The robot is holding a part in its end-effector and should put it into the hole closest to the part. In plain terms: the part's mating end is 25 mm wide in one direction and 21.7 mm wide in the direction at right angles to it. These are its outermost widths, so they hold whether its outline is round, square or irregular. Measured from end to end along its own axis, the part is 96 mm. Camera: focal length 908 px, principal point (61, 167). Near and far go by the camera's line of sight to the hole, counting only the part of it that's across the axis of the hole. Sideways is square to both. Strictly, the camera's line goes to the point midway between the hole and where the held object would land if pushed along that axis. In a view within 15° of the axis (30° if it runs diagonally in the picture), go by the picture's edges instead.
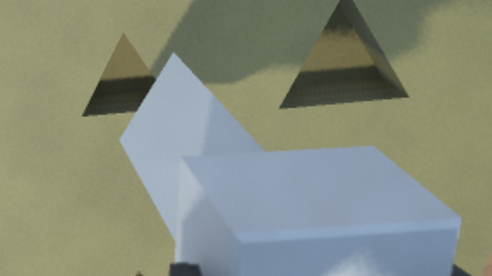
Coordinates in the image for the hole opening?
(126, 86)

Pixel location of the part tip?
(170, 109)

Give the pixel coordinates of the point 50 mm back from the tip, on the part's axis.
(236, 196)

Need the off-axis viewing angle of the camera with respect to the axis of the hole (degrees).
16 degrees

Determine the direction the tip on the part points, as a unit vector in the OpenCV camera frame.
[-0.15, -0.39, 0.91]

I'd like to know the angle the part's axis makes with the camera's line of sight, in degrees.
25 degrees

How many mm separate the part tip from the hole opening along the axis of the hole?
26.6 mm

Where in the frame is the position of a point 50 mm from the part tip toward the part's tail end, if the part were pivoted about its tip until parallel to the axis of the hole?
(206, 183)

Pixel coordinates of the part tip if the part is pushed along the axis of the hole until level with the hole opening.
(157, 82)

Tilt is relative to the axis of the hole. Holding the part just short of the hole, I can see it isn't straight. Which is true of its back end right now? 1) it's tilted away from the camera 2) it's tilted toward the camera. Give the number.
1

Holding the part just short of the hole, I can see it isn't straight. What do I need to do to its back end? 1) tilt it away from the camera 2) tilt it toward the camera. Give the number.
2

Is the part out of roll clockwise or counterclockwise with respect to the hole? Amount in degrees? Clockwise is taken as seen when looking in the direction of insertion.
Clockwise, 5 degrees

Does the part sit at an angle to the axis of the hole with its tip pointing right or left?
Left

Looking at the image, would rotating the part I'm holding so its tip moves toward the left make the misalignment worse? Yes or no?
Yes
